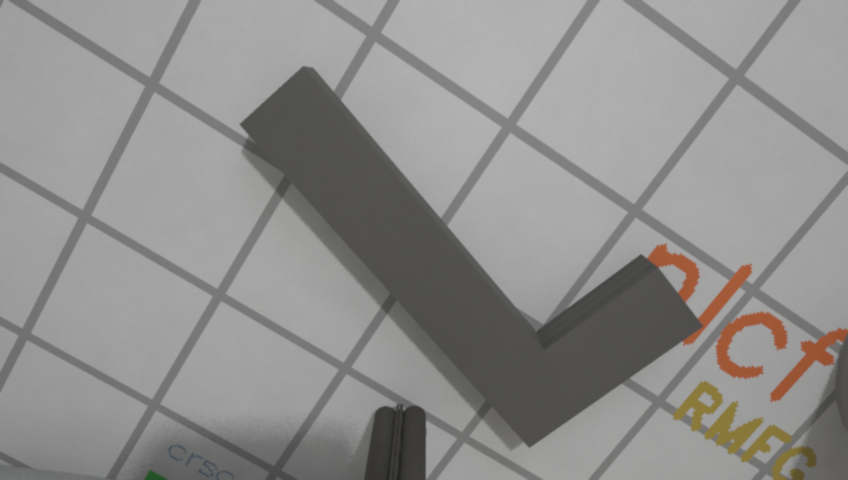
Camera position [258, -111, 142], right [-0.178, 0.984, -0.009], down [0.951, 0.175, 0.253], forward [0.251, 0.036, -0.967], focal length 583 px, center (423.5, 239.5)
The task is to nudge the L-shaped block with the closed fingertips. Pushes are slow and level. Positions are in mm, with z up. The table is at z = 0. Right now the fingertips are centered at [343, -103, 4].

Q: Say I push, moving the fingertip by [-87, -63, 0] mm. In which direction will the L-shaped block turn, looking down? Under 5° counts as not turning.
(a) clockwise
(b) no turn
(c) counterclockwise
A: b
